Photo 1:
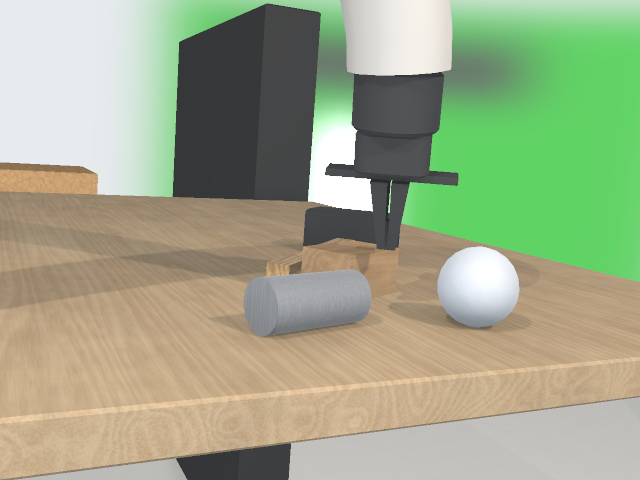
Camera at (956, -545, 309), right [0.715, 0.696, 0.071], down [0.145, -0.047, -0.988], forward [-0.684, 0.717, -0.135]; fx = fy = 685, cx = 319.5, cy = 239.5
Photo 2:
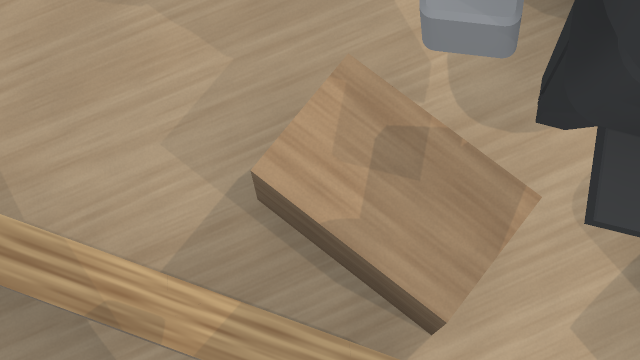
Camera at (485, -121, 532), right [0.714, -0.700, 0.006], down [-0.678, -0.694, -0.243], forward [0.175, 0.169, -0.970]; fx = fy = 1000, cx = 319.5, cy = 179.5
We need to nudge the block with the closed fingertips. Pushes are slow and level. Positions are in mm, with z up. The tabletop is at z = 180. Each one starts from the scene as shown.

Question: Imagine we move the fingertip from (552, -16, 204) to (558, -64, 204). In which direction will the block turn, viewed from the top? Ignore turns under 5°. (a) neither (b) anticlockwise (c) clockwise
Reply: a

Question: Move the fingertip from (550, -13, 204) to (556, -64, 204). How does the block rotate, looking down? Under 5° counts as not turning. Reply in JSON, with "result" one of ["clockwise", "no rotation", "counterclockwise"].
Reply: {"result": "no rotation"}

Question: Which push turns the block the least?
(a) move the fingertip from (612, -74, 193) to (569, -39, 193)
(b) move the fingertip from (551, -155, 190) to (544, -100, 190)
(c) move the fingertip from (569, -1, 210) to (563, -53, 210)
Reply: (c)
